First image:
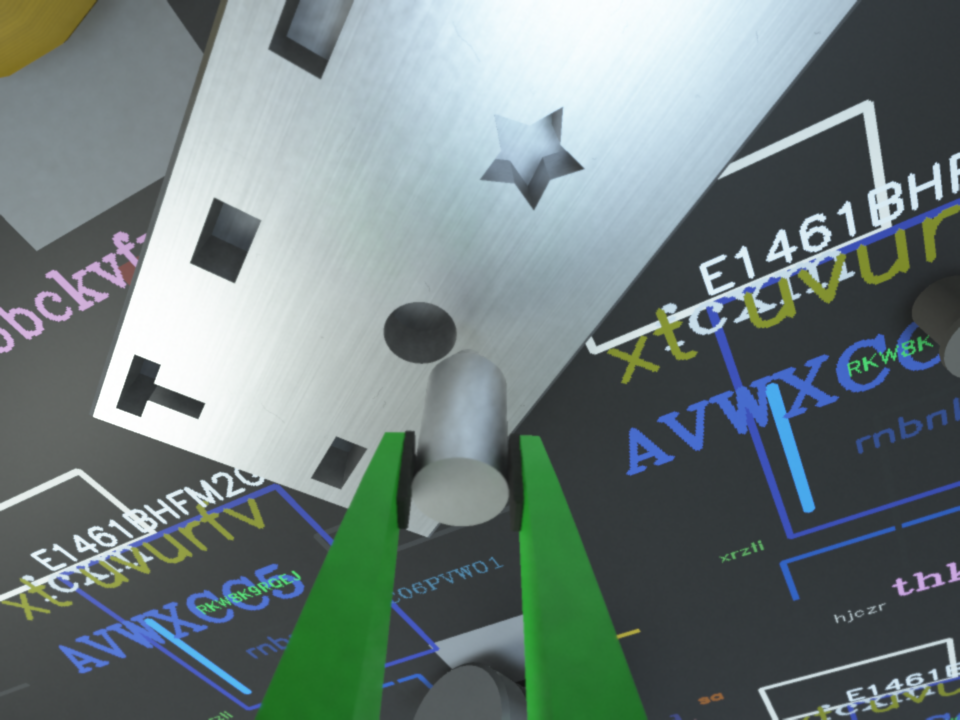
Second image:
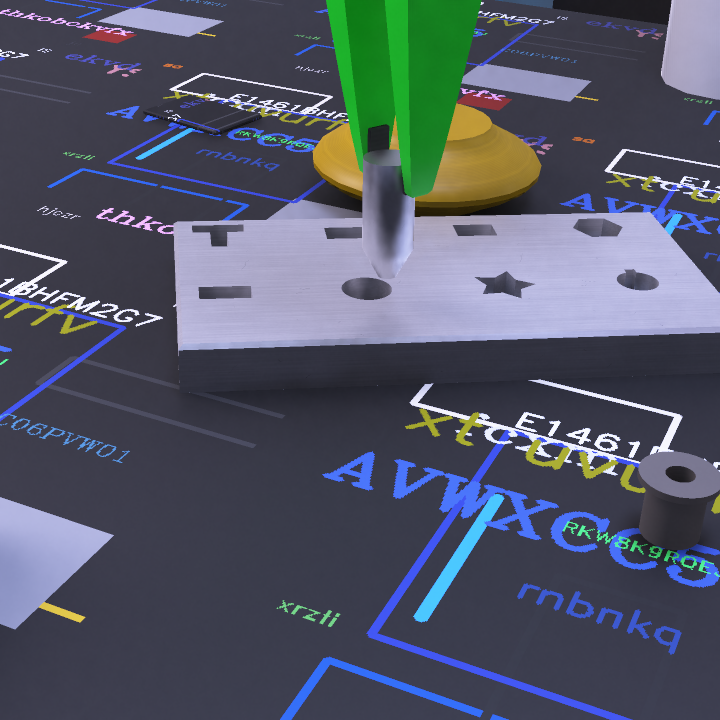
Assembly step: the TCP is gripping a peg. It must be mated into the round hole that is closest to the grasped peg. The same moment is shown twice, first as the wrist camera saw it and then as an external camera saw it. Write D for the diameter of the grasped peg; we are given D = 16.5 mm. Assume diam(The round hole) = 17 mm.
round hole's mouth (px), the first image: (420, 333)
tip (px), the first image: (468, 360)
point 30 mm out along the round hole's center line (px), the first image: (412, 417)
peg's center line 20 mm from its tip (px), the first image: (464, 418)
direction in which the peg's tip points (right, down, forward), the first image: [0.02, -0.57, 0.82]
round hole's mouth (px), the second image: (366, 288)
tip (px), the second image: (387, 275)
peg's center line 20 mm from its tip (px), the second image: (388, 217)
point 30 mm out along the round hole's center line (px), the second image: (370, 204)
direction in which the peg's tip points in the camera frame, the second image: [-0.01, 0.89, 0.46]
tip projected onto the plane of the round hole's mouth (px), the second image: (385, 301)
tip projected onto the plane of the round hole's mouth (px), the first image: (468, 336)
